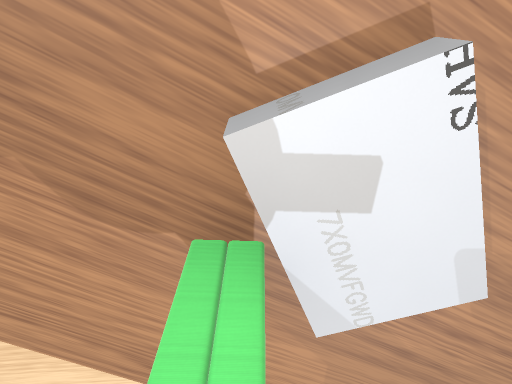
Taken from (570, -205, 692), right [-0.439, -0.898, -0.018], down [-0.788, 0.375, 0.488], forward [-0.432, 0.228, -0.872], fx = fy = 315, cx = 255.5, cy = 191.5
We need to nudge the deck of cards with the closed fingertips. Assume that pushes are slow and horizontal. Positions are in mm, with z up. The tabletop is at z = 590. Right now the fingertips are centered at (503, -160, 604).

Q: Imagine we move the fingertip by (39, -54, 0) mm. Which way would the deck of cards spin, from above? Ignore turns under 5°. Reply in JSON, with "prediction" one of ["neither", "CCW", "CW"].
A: {"prediction": "CW"}
